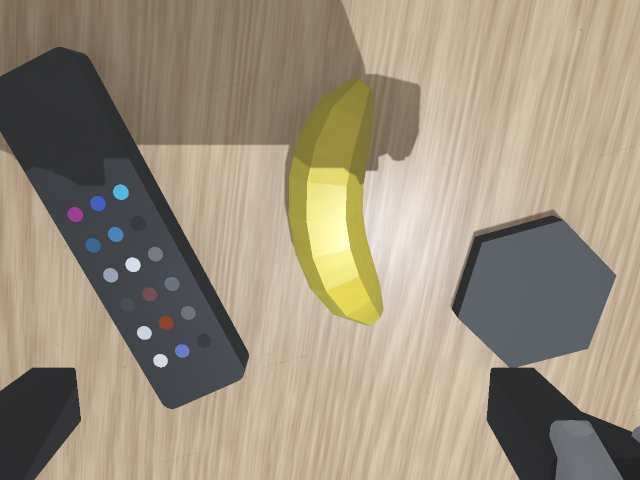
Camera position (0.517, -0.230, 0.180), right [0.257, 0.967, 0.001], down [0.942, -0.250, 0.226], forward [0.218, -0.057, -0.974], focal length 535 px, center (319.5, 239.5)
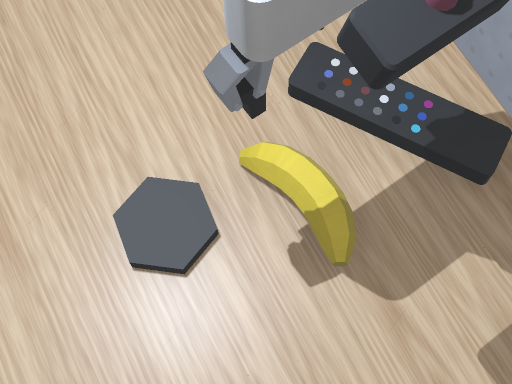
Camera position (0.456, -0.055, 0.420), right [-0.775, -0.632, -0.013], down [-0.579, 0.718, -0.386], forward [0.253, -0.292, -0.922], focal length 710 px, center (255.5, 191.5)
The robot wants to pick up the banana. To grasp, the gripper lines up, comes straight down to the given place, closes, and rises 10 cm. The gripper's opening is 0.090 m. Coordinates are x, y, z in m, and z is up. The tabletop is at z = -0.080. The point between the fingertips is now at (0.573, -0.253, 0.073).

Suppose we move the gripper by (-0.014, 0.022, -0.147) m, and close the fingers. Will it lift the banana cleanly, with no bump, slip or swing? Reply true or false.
true

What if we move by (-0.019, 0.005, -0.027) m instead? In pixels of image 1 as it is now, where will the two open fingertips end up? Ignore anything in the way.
(116, 275) and (462, 275)

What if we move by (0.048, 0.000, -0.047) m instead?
(194, 452) and (472, 452)

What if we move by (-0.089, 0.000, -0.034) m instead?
(9, 4) and (377, 4)

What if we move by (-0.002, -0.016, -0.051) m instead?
(101, 318) and (388, 318)
